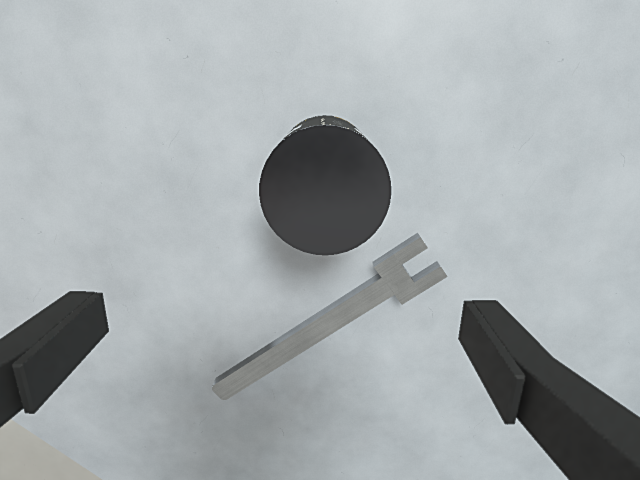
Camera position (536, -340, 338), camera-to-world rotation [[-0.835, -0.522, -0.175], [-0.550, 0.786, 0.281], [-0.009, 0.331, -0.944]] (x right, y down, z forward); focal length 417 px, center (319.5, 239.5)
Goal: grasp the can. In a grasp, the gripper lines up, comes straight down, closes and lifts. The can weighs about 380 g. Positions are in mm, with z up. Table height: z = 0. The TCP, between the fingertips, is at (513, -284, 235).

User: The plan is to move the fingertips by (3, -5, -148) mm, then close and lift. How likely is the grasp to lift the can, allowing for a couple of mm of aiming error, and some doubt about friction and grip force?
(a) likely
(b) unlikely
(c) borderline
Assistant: c

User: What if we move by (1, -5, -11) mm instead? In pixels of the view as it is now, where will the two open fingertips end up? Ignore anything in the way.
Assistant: (128, 280) and (458, 287)

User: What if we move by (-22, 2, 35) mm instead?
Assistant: (118, 451) and (583, 461)

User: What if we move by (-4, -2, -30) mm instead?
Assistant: (161, 271) and (445, 277)

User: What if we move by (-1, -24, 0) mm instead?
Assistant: (146, 245) and (521, 253)

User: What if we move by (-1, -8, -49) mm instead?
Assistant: (179, 233) and (436, 239)

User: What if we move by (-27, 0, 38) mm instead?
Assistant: (136, 467) and (619, 478)

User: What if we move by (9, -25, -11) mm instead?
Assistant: (132, 212) and (479, 219)

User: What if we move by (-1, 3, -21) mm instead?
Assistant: (137, 288) and (436, 295)
